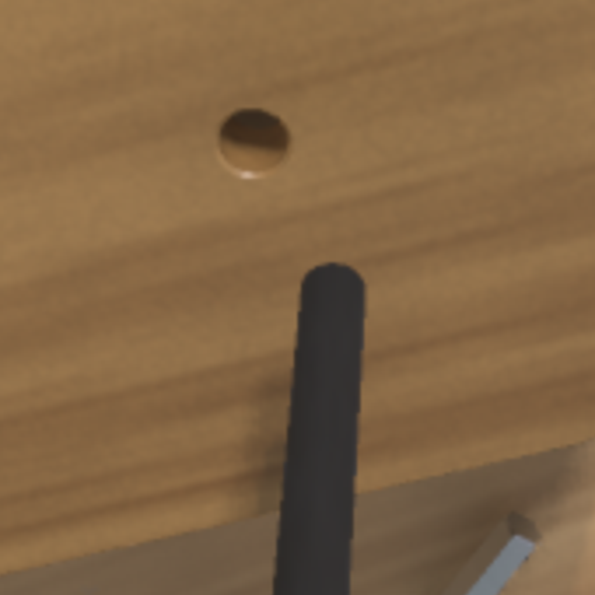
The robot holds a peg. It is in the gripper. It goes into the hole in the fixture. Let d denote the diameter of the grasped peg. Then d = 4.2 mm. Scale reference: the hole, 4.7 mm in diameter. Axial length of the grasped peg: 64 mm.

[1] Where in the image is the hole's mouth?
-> [252, 143]
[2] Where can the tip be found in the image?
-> [333, 290]
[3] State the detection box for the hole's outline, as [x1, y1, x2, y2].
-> [217, 112, 287, 174]
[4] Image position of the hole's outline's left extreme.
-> [217, 141]
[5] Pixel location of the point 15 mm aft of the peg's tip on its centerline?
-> [322, 432]
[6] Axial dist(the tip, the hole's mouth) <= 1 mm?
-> No
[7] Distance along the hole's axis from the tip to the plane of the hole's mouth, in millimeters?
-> 14 mm
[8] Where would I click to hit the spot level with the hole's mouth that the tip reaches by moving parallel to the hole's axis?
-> [338, 184]
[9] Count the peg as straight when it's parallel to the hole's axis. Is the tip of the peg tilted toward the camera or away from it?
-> toward
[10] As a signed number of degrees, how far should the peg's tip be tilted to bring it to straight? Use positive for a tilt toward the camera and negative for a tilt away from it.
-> -1.5°
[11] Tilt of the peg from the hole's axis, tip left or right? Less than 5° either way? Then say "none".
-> none
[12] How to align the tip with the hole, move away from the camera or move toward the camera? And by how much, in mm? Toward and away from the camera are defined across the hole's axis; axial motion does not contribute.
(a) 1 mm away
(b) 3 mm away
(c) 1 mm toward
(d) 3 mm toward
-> d
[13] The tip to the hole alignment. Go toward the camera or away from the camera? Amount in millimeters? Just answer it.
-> Toward, 3 mm
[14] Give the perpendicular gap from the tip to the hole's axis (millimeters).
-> 6 mm
